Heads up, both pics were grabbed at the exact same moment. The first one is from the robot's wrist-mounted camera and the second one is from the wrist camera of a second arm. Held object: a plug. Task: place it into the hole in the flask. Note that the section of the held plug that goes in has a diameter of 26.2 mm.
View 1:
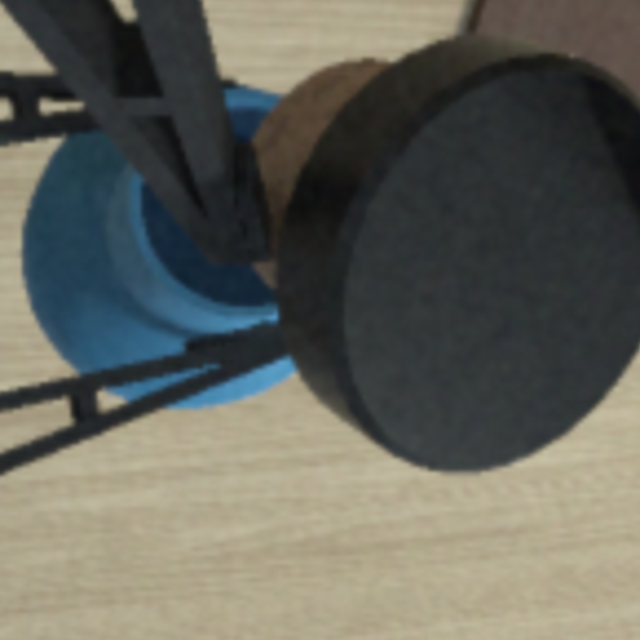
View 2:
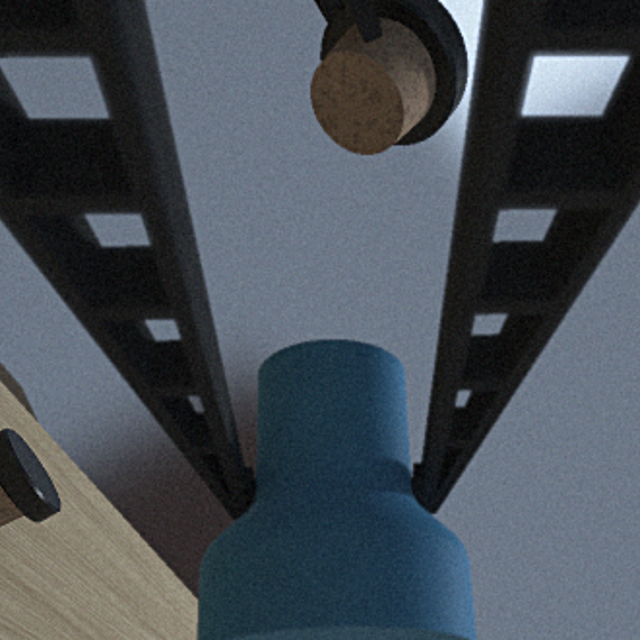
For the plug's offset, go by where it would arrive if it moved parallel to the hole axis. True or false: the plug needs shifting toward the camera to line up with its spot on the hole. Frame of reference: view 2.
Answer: False
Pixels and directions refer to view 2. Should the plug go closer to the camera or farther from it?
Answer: Farther
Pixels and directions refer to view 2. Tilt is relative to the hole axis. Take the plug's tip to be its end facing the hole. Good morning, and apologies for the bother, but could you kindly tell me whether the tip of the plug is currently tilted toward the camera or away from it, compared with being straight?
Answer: Toward
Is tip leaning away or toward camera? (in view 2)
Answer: toward
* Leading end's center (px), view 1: (351,184)
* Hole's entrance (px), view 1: (246,202)
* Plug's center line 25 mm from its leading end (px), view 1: (510,266)
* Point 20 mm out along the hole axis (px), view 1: (276,179)
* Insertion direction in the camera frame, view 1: [-0.33, 0.17, 0.93]
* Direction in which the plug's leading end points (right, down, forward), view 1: [-0.61, -0.25, 0.75]
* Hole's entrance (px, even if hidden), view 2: (331,377)
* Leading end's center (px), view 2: (356,105)
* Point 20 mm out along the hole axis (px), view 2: (330,295)
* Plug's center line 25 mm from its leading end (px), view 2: (399,61)
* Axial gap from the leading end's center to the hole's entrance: 69 mm
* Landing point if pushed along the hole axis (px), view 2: (366,366)
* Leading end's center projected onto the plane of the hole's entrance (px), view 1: (226,262)
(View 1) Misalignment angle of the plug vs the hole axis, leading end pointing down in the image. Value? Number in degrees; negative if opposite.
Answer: -22.6
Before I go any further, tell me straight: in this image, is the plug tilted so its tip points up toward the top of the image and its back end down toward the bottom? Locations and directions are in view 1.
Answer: Yes
